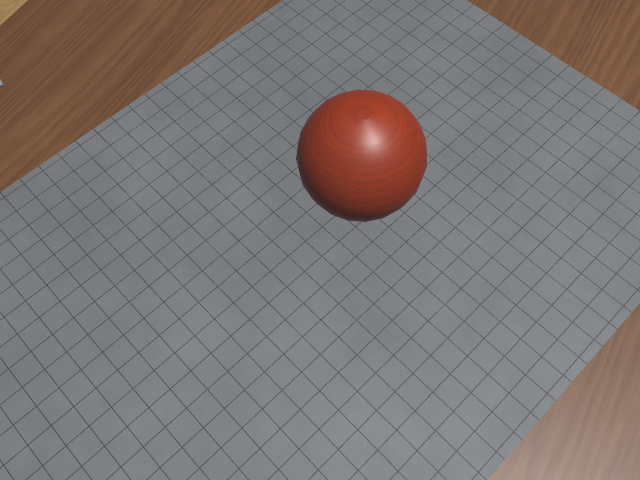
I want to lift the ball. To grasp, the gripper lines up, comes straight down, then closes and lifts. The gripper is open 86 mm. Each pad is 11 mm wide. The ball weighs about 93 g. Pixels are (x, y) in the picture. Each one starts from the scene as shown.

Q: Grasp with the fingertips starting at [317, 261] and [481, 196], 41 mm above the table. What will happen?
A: The fingers miss it, and close on air.

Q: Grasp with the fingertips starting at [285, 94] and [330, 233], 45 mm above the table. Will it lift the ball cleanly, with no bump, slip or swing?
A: No

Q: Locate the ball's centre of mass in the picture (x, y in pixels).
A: [361, 156]

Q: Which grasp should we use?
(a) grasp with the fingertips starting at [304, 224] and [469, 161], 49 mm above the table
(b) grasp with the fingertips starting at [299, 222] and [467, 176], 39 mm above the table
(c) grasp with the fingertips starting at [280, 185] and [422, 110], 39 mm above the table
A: (c)

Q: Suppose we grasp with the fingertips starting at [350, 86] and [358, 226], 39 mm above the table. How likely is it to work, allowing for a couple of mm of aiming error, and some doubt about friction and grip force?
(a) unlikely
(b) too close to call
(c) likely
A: c

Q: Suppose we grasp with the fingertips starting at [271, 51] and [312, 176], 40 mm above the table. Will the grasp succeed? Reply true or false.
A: false
